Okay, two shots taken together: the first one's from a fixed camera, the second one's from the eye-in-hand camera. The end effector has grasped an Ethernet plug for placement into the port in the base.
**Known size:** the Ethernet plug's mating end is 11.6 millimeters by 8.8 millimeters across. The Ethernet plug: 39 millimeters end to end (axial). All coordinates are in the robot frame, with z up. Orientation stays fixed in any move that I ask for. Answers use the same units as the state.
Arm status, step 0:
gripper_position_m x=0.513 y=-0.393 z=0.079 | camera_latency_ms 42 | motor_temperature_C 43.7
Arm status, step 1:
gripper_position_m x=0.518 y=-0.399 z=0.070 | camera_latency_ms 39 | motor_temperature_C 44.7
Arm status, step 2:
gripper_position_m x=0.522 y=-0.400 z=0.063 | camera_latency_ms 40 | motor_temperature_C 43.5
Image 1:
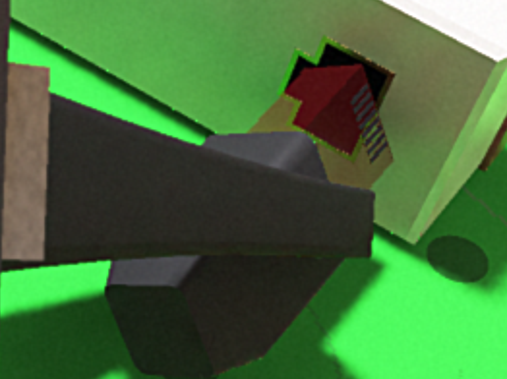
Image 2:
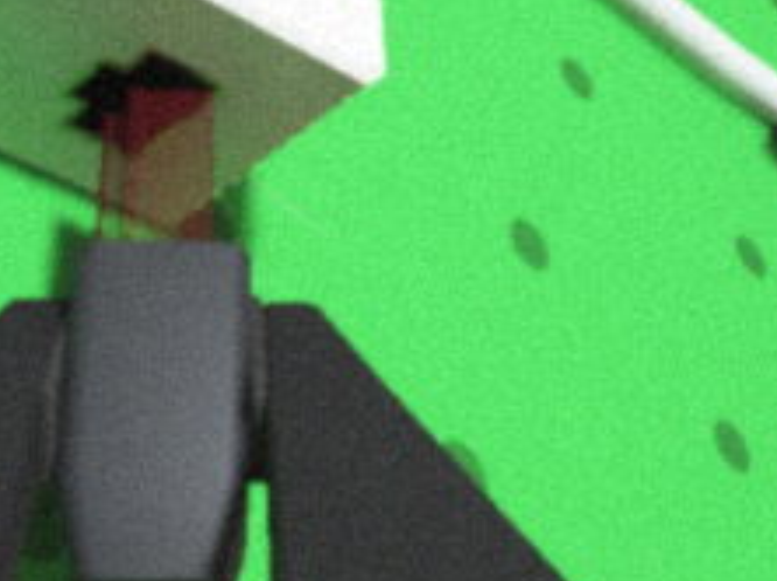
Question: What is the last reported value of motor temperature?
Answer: 43.5 C
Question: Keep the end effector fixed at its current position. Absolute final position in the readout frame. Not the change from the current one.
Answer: x=0.522 y=-0.400 z=0.063
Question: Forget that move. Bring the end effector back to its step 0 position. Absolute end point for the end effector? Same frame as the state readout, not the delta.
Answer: x=0.513 y=-0.393 z=0.079
